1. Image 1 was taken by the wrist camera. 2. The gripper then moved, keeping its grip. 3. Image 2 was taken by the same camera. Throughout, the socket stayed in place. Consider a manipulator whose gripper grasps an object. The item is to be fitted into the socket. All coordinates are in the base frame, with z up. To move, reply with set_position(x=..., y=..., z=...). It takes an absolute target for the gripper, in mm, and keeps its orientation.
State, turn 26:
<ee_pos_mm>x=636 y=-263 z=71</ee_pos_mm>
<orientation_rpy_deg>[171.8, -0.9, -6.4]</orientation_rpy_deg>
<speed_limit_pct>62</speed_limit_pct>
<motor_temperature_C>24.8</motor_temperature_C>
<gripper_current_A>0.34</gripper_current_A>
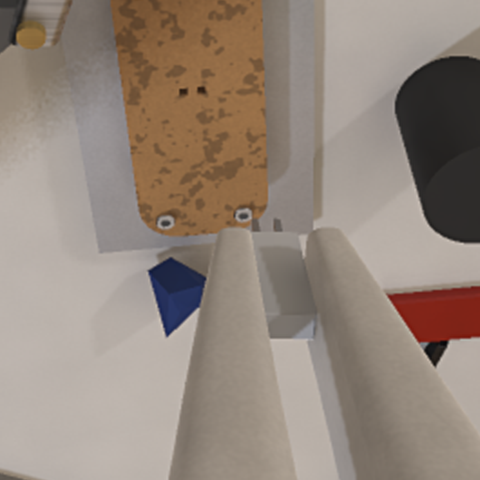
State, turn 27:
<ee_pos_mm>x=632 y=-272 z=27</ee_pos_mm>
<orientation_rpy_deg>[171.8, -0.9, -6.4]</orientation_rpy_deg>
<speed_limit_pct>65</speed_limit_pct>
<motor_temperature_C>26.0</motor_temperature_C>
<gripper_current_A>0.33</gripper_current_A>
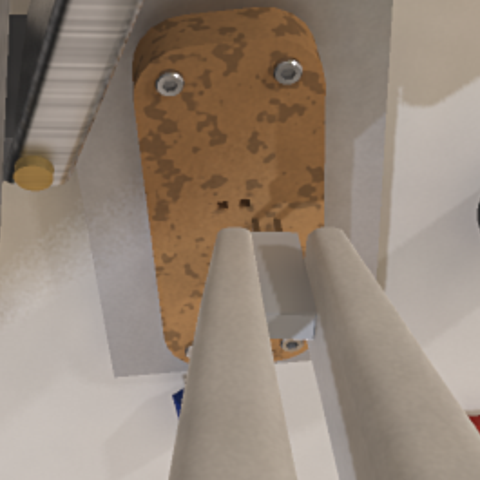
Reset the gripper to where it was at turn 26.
set_position(x=636, y=-263, z=71)
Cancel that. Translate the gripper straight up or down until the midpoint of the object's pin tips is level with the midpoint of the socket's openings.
set_position(x=632, y=-272, z=27)
